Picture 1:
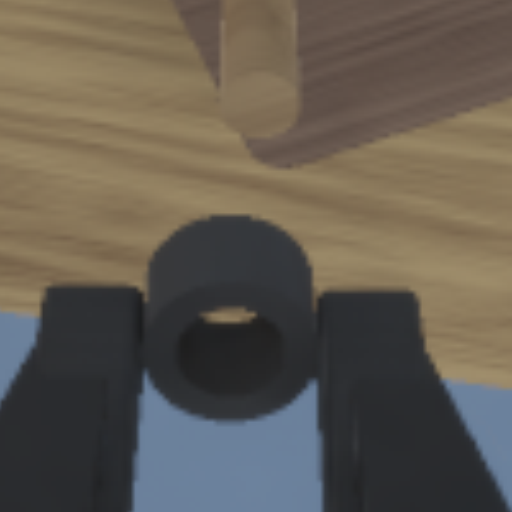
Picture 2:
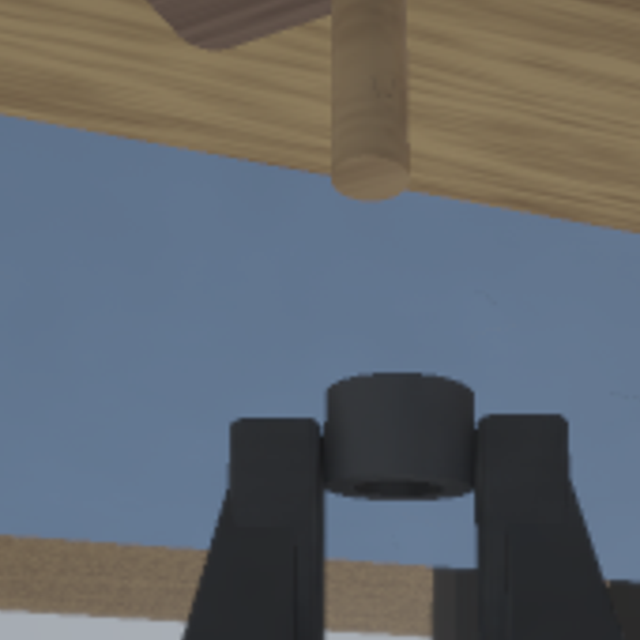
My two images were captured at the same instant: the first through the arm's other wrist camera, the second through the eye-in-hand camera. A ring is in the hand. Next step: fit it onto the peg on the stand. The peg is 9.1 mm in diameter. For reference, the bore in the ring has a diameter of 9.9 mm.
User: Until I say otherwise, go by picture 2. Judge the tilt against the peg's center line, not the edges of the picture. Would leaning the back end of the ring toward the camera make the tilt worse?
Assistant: No
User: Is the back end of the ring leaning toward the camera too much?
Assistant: No
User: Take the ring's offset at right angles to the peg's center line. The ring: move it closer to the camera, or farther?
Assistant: Farther
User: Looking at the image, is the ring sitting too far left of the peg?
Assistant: No
